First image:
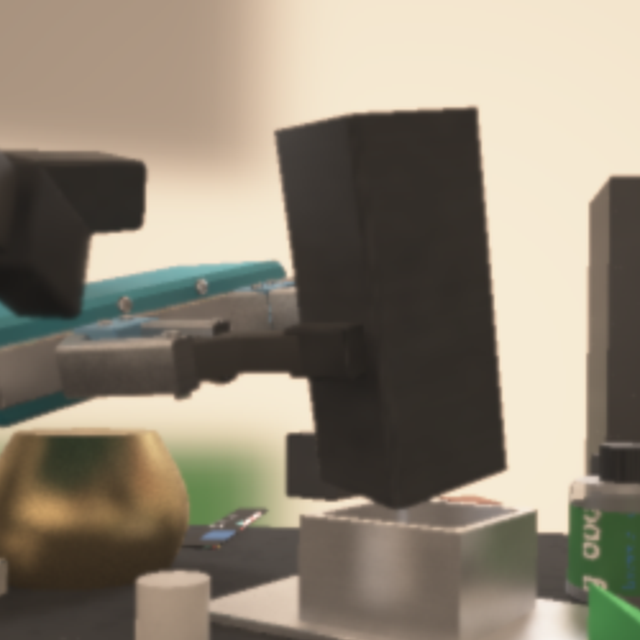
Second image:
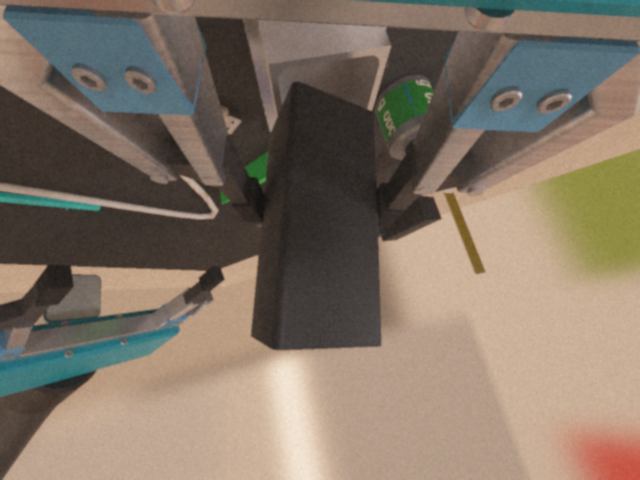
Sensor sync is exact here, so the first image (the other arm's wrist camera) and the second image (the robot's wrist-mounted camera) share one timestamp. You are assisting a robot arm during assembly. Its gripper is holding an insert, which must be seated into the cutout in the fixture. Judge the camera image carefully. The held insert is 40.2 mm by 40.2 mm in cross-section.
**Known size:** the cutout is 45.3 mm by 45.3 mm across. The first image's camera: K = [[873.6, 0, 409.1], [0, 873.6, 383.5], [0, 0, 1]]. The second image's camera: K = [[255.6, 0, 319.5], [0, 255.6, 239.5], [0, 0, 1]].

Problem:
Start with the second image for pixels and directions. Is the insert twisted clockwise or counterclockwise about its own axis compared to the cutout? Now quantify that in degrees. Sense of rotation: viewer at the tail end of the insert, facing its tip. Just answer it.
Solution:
clockwise, 23 degrees
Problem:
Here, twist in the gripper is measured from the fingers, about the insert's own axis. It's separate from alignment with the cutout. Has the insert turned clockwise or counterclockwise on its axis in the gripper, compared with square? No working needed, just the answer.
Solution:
clockwise
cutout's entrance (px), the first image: (422, 511)
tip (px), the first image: (412, 474)
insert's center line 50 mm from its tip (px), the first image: (394, 301)
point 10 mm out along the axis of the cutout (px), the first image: (423, 477)
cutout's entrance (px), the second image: (327, 104)
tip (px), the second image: (318, 126)
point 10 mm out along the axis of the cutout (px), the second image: (332, 120)
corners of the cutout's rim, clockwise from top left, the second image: (276, 69), (382, 53), (362, 127), (287, 141)
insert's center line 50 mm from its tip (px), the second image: (315, 223)
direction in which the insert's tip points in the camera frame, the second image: [0.03, -0.97, 0.26]
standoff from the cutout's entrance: 11.7 mm
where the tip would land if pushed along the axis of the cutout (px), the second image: (313, 107)
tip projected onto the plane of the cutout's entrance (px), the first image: (412, 514)
